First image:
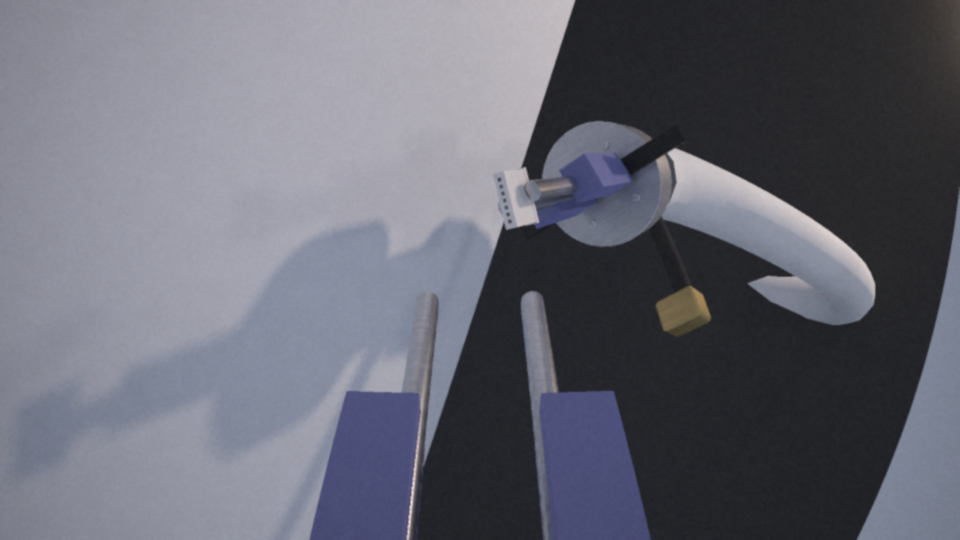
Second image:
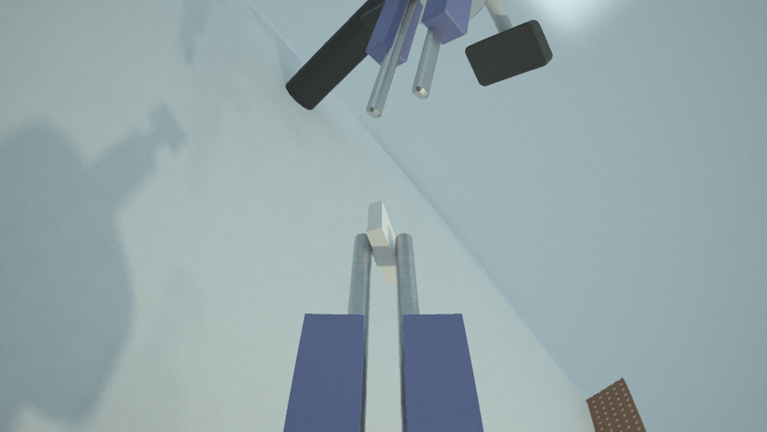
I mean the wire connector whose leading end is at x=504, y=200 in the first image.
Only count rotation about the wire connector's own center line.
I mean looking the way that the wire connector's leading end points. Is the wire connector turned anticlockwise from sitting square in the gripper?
yes
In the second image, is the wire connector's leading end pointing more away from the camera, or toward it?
away
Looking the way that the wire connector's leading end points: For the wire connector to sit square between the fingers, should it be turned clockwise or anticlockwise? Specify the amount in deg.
clockwise, 18 deg
